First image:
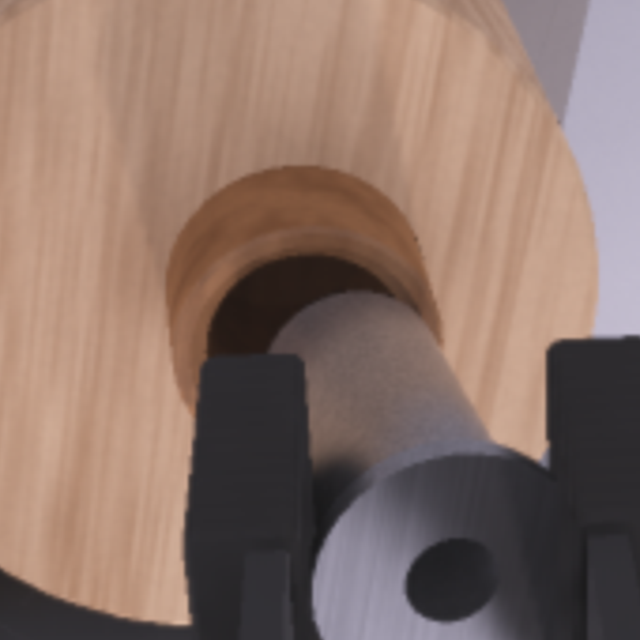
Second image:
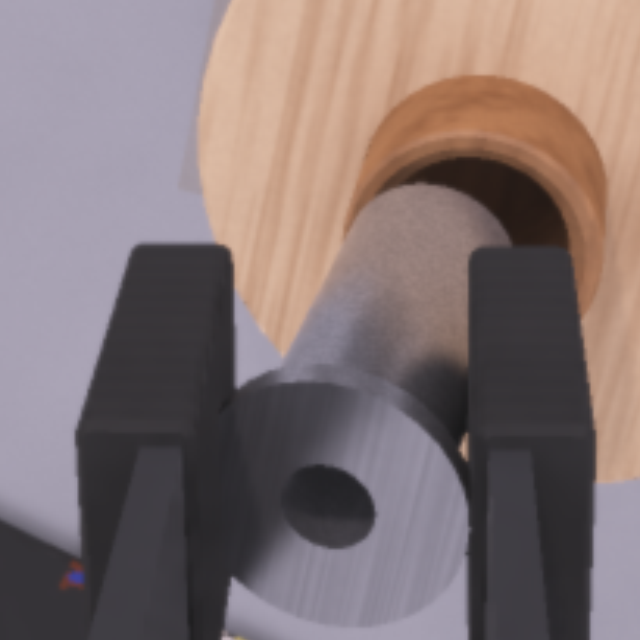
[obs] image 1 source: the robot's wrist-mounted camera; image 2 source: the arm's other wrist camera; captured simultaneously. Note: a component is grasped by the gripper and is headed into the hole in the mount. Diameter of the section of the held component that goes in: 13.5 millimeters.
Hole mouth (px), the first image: (308, 353)
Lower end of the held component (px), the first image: (351, 374)
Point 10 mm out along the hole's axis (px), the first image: (321, 418)
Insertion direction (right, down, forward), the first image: [-0.08, -0.53, 0.85]
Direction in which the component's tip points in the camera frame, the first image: [-0.18, -0.48, 0.86]
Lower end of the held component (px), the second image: (430, 262)
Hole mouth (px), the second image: (471, 253)
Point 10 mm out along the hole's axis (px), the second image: (459, 316)
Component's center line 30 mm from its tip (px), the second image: (331, 498)
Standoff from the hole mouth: 3.0 mm
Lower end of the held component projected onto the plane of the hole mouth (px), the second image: (435, 245)
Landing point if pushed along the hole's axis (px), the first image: (346, 356)
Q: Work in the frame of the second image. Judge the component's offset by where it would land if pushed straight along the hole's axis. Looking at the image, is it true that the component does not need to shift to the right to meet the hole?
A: No
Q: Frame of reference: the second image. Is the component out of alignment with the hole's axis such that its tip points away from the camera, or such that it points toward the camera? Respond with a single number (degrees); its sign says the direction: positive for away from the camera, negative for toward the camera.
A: -3.4
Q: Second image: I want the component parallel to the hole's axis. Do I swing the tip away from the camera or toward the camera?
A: Away
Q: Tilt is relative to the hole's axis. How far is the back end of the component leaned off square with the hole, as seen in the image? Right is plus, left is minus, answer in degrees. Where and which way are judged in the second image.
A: -5.5°
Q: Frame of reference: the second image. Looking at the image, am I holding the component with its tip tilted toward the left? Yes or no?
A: No
